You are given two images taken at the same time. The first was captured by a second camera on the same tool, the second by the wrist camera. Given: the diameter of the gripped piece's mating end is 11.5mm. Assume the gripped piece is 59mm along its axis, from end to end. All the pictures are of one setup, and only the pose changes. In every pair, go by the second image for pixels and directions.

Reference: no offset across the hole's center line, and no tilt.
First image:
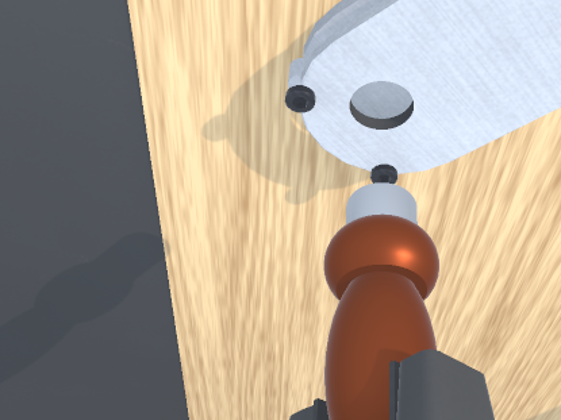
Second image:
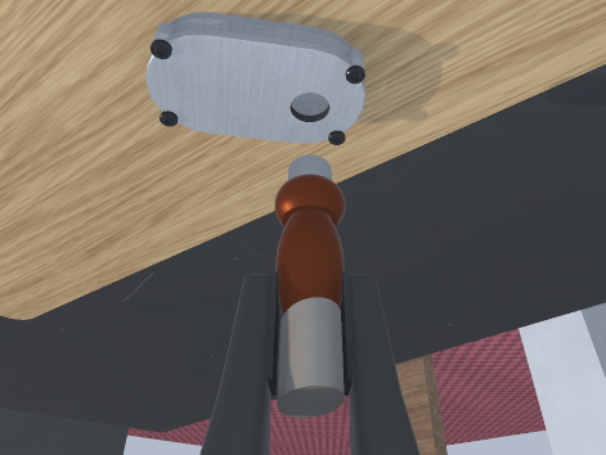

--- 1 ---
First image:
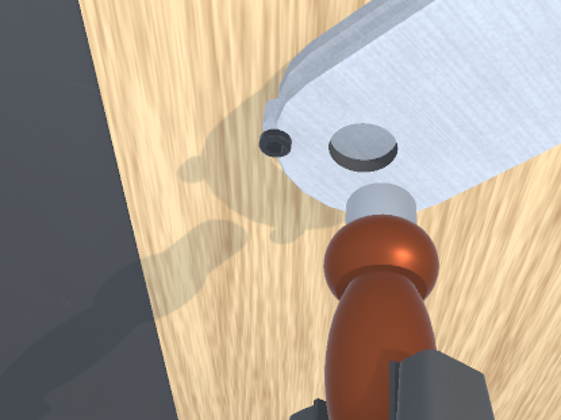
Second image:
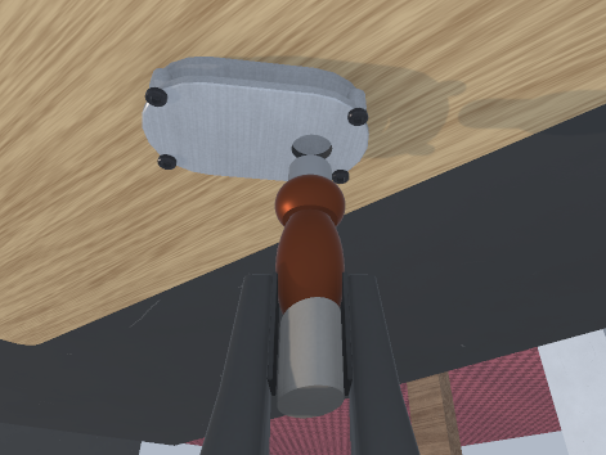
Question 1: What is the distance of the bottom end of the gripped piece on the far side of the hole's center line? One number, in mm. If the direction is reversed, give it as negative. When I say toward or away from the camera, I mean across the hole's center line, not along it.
-3.8
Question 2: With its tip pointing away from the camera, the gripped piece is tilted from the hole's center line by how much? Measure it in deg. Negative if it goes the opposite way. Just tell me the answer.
0
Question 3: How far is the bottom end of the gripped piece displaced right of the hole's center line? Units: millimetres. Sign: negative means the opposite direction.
-0.5
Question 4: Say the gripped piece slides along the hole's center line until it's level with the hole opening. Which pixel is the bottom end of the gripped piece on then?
(310, 139)

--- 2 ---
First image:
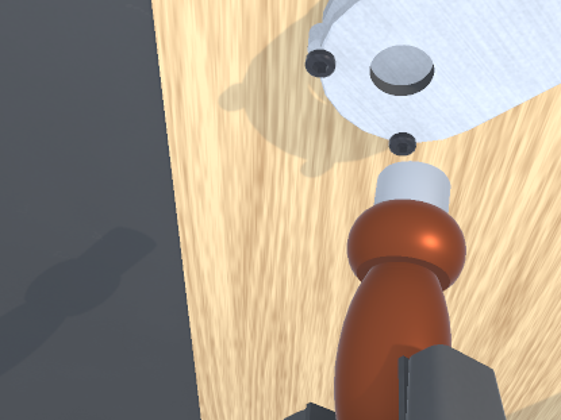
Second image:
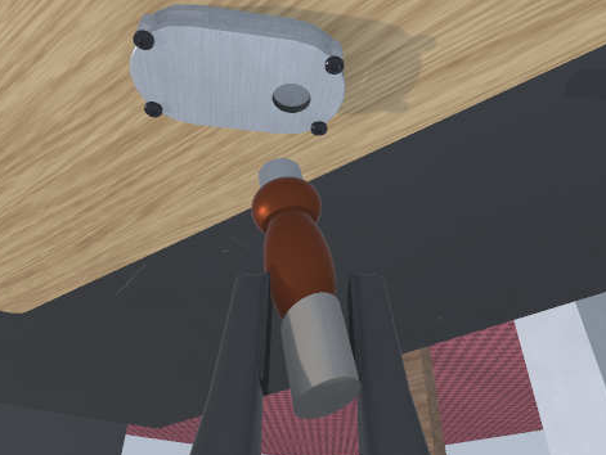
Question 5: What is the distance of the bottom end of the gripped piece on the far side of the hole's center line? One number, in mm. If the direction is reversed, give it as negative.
0.7
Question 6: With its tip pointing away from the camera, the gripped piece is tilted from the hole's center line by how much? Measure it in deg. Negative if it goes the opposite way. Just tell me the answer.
2
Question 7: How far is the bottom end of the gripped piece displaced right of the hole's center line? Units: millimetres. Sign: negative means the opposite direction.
-2.6
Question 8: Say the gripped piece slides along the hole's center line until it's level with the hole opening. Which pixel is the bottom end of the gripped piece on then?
(283, 99)
